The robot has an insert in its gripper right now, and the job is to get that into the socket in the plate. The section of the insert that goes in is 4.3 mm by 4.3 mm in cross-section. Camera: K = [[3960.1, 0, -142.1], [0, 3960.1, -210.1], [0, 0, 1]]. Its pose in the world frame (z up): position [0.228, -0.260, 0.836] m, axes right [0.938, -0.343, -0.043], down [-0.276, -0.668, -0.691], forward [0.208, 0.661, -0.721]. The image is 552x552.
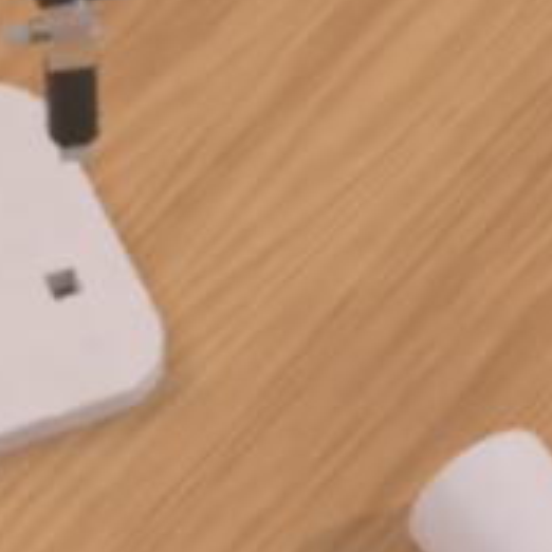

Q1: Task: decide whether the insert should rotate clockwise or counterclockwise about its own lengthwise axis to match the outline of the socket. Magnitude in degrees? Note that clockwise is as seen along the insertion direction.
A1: Hard to tell from this view: probably between 5° clockwise and 27° counterclockwise. I'd look again from closer, or from another side.
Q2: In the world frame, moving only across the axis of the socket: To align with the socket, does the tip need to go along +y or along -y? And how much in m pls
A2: +y, 0.006 m
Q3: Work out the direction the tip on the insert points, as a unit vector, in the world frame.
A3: [0.03, 0.02, -1.00]
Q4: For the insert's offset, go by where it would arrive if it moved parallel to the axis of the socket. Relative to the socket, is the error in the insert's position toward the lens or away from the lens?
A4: Toward the lens
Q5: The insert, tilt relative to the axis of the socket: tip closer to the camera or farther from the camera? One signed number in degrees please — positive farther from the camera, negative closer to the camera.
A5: +2
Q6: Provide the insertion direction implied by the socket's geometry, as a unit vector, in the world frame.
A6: [0.00, 0.00, -1.00]
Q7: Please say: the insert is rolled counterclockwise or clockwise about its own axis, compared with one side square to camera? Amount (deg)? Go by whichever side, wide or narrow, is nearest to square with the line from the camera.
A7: Can't tell exactly from this view: probably between 4° clockwise and 27° counterclockwise. A closer look or another angle would help.
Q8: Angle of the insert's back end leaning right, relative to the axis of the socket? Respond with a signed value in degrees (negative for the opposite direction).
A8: -1
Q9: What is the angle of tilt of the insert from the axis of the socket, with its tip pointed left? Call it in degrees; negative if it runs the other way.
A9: -1
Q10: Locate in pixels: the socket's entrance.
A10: (63,283)
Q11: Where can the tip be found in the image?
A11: (73,149)
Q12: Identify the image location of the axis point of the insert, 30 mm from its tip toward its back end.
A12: (68,15)
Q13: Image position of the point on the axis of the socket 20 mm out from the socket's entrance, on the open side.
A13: (62,200)
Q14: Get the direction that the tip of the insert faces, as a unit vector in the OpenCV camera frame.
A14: [0.06, 0.67, 0.74]
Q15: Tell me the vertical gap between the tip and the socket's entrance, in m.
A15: 0.038 m
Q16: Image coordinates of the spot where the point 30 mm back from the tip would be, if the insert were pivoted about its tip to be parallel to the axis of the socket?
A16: (72,10)
